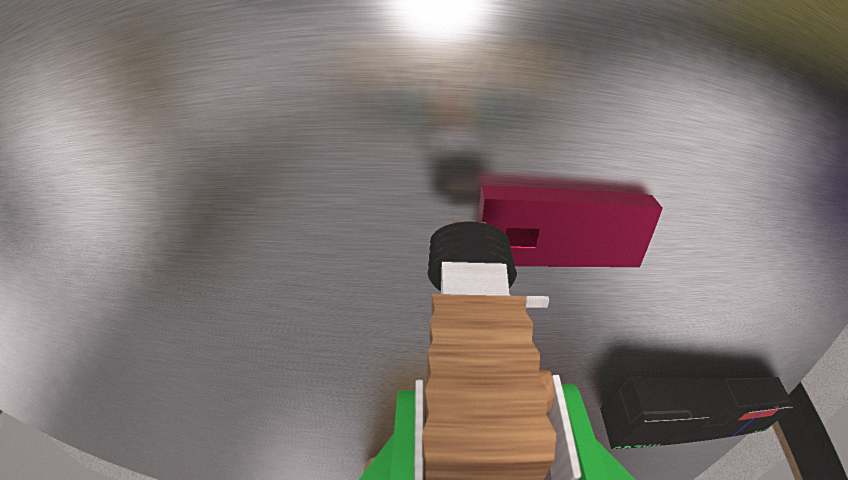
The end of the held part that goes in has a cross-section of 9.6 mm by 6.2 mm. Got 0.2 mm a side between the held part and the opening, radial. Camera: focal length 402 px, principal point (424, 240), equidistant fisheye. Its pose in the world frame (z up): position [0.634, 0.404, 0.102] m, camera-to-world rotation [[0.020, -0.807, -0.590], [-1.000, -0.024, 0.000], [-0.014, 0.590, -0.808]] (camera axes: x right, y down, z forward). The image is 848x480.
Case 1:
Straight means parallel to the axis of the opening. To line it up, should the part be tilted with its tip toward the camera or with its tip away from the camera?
Tilt it 6° with its tip toward the camera.
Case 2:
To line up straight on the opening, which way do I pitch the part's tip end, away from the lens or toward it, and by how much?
Toward the lens, 6°
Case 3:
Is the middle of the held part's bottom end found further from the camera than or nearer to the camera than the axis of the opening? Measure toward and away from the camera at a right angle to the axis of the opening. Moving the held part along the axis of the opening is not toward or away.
Nearer
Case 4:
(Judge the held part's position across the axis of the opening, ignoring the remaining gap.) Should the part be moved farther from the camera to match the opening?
Yes
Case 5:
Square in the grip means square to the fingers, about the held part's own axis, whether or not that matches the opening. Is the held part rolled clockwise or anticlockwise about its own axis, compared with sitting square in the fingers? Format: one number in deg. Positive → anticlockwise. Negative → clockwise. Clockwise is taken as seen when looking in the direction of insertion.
0
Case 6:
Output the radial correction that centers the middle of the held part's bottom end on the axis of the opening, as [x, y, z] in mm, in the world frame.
[-3.0, -16.1, 0.0]
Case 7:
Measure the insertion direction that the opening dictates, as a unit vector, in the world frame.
[0.00, 0.00, -1.00]
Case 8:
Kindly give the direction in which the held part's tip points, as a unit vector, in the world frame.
[-0.10, -0.04, -0.99]
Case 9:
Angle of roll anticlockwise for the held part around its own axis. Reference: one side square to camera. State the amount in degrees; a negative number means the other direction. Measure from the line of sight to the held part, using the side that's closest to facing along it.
-8
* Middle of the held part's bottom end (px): (468, 230)
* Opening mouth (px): (521, 238)
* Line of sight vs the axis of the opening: 38 degrees
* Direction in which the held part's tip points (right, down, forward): [0.06, -0.50, 0.86]
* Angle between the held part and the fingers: 8 degrees
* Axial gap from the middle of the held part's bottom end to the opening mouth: 1.2 mm
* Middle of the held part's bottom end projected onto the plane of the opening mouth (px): (468, 228)
